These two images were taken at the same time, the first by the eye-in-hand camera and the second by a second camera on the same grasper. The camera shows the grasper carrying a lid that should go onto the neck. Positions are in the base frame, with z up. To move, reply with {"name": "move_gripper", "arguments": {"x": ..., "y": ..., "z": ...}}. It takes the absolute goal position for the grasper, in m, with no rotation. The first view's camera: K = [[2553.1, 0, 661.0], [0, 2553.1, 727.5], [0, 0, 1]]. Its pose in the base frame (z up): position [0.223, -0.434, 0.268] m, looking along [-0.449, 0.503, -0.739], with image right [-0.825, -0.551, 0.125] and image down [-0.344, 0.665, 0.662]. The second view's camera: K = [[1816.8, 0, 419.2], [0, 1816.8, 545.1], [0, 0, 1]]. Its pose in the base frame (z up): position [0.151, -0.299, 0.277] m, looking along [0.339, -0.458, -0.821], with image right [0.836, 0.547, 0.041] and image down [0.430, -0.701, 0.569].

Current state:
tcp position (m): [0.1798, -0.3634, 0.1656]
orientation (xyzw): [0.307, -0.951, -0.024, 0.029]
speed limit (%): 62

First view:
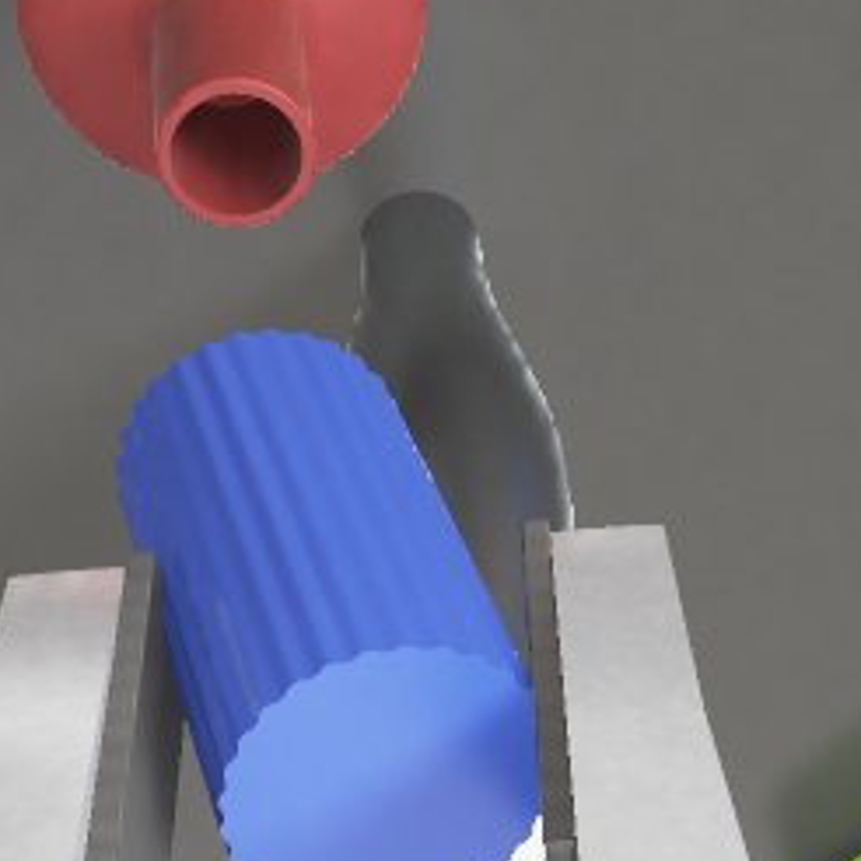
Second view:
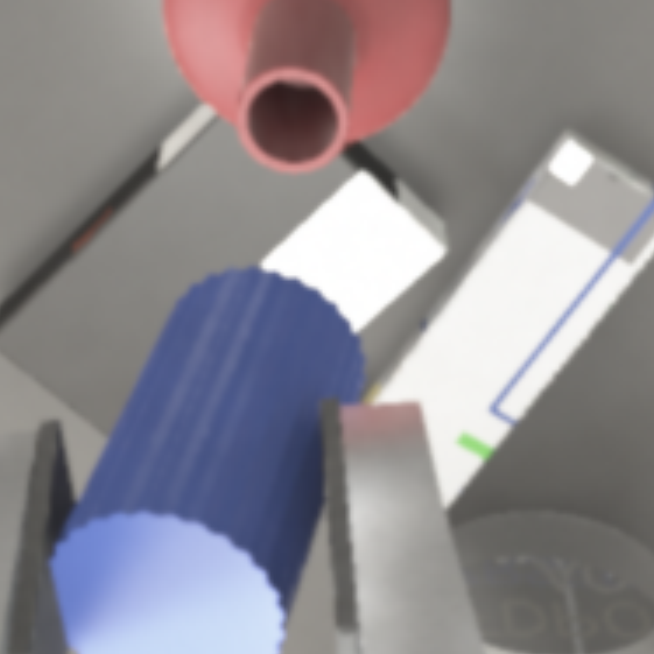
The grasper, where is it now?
[0.1798, -0.3634, 0.1656]

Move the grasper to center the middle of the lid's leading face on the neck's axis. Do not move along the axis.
{"name": "move_gripper", "arguments": {"x": 0.1793, "y": -0.3630, "z": 0.1656}}

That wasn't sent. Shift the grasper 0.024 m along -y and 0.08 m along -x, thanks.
{"name": "move_gripper", "arguments": {"x": 0.0998, "y": -0.3874, "z": 0.1656}}
